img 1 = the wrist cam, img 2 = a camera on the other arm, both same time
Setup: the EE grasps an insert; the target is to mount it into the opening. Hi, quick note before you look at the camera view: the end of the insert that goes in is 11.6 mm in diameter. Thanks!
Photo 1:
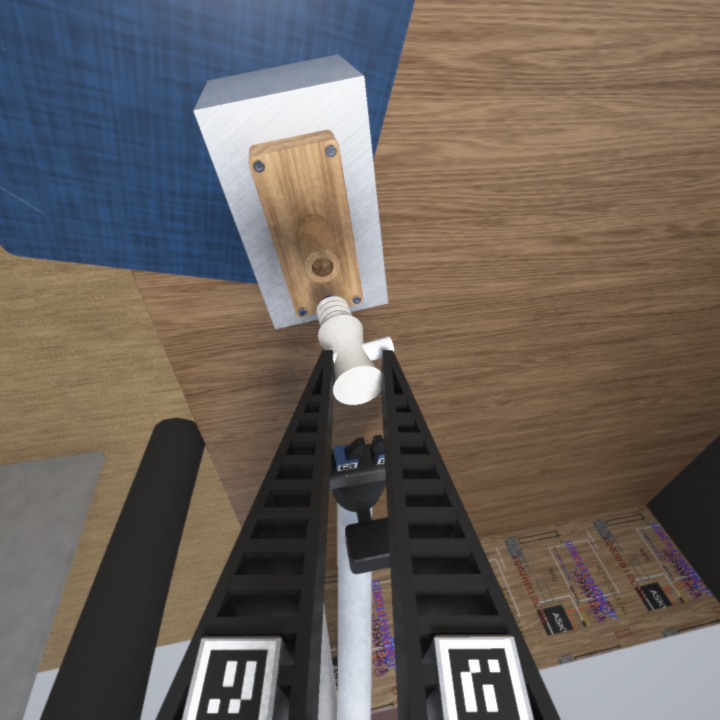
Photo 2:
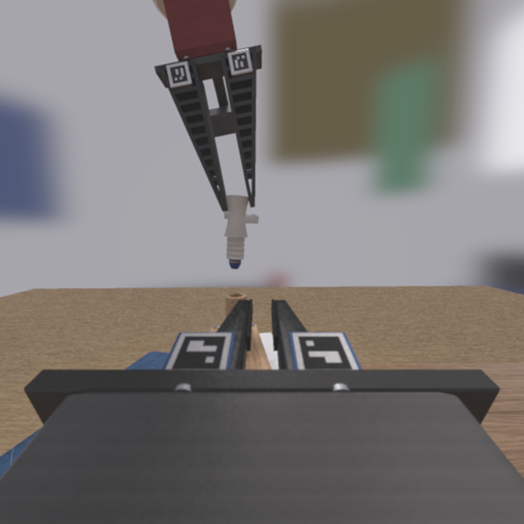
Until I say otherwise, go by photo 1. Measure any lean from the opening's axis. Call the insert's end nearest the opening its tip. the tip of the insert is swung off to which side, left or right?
left
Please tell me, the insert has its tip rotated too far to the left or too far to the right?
Too far to the left.
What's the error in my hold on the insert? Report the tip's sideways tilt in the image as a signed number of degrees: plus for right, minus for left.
-3°
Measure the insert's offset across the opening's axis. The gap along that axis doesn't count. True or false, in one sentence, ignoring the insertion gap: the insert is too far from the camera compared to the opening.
True, it is too far from the camera.
